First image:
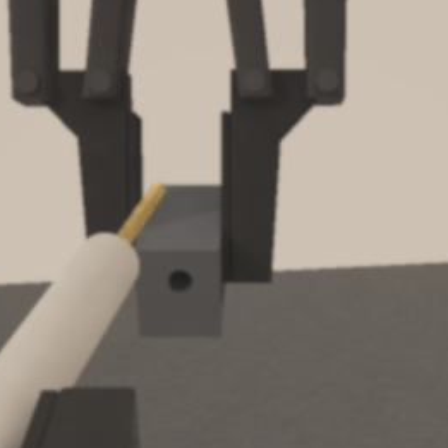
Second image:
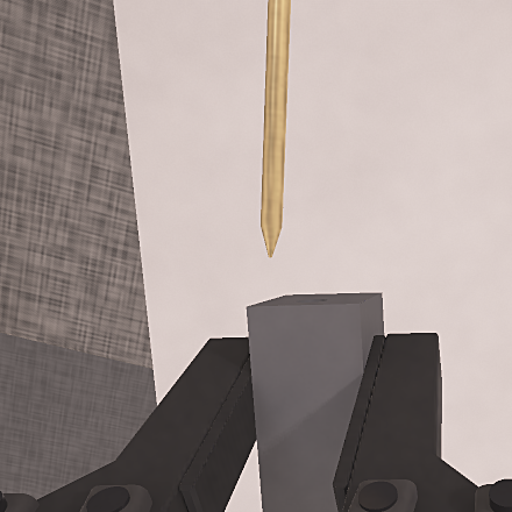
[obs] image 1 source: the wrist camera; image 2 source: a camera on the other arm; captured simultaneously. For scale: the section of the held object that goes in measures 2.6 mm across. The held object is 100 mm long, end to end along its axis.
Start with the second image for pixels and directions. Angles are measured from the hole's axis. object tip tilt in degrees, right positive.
-6
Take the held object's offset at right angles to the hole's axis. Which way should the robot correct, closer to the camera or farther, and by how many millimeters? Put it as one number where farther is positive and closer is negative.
+23 mm
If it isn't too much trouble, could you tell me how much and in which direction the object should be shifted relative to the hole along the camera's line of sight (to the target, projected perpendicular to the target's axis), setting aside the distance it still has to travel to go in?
23 mm away from the camera
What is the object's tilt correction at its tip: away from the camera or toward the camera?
The tip needs 4° toward the camera.
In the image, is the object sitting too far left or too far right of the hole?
Left
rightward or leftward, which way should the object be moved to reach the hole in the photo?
rightward
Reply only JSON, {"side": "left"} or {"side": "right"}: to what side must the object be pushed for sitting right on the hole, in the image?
{"side": "right"}
